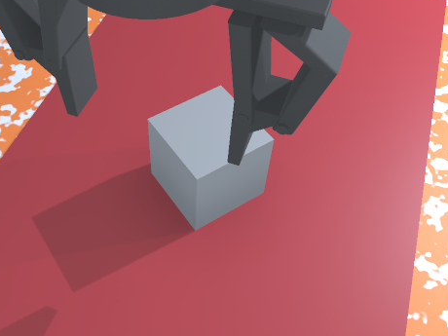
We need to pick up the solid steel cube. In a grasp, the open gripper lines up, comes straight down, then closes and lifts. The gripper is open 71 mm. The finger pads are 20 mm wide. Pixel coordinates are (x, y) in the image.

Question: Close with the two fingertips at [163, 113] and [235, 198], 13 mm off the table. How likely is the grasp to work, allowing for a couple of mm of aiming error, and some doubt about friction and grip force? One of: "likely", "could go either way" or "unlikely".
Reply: could go either way
